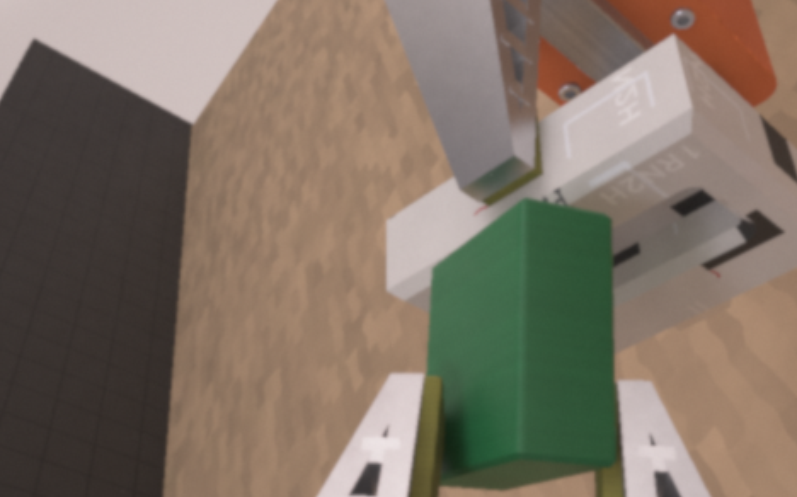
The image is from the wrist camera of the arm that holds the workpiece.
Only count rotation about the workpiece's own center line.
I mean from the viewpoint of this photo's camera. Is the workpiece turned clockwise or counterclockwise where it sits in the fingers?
Clockwise
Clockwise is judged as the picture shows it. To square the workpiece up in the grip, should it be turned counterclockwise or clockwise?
Counterclockwise
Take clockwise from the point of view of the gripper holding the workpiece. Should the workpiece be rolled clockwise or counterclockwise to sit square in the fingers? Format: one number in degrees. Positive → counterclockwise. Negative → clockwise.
26
